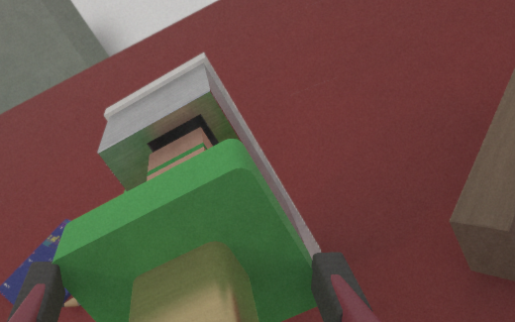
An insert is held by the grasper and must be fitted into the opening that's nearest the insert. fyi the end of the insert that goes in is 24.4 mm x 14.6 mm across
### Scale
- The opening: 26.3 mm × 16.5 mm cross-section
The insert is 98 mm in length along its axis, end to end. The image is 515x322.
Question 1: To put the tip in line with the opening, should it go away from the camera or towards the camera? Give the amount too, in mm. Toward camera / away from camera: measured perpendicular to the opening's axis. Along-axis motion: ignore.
Away, 1 mm
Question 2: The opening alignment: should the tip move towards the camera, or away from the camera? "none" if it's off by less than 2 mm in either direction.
none
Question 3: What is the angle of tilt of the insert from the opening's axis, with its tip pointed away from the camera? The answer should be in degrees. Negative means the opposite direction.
0
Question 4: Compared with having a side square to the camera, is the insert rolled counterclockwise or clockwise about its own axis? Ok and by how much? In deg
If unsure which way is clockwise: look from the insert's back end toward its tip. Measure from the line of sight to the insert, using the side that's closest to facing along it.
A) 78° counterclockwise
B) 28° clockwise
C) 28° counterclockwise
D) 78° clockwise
C
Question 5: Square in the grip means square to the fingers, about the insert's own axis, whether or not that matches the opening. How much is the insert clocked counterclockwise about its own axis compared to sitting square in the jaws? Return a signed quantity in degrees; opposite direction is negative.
+29
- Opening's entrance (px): [183, 144]
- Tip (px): [183, 153]
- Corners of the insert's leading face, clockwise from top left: [151, 153], [199, 127], [216, 153], [168, 178]
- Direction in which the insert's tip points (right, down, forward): [0.00, -0.37, 0.93]
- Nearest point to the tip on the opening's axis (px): [184, 155]
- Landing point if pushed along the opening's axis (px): [183, 142]
